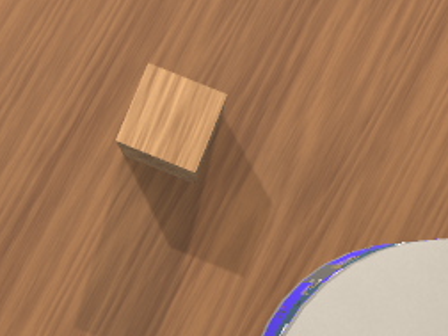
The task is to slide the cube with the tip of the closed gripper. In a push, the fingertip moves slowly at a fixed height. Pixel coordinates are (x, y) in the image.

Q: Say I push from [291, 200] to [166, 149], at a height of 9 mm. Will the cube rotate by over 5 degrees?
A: Yes.
